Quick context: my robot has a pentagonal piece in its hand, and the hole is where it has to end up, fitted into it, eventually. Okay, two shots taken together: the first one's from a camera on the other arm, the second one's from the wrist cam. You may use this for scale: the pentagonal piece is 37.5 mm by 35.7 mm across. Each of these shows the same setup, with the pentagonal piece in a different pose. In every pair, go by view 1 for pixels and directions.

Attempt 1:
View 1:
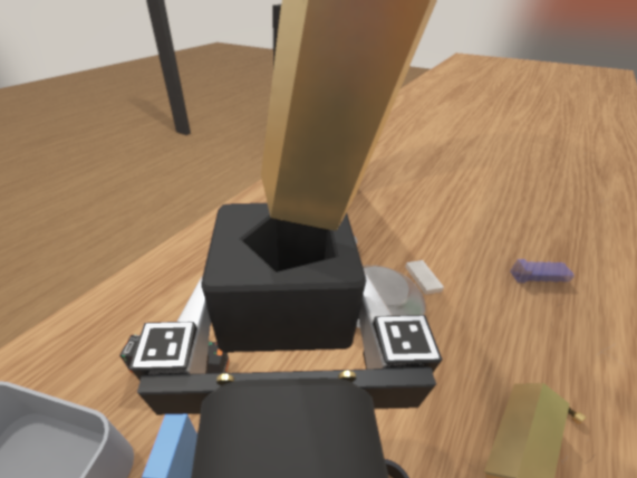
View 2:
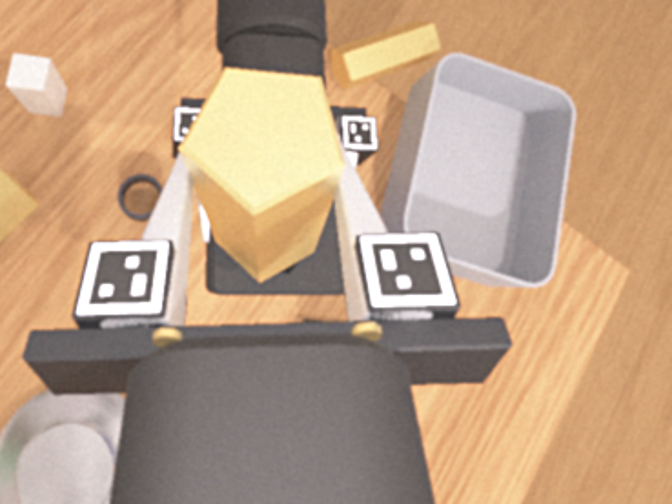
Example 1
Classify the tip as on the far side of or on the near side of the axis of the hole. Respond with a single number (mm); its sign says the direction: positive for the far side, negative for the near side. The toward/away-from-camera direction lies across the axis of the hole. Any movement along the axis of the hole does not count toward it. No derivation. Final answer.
4.5
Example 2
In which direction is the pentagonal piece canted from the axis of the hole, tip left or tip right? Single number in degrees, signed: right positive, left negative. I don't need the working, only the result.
-10.5
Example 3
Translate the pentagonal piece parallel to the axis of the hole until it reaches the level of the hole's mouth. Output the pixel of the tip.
(305, 230)

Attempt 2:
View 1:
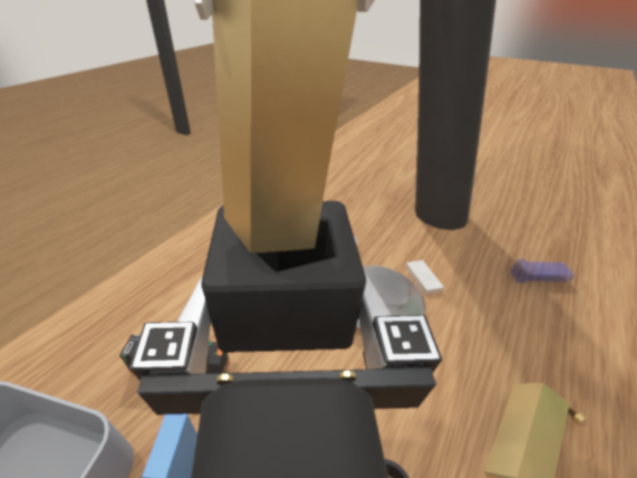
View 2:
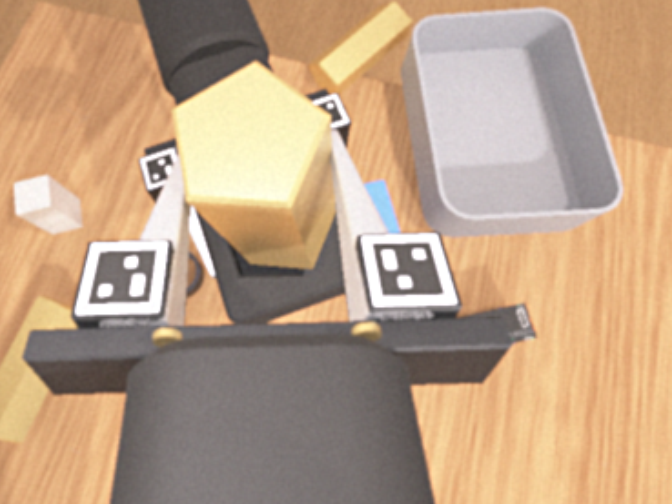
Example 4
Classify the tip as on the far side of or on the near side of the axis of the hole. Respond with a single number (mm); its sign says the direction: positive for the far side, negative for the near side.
0.4
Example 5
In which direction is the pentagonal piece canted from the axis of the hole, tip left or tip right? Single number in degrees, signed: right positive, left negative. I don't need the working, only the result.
-5.4
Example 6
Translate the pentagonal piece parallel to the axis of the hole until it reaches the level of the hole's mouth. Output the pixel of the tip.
(274, 237)
